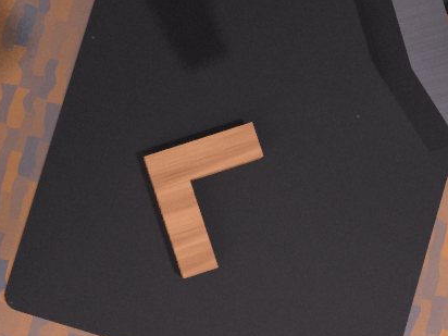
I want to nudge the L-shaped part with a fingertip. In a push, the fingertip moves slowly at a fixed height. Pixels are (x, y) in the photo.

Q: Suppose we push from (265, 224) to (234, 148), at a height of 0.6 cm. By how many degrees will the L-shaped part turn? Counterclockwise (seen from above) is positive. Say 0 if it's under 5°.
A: 22
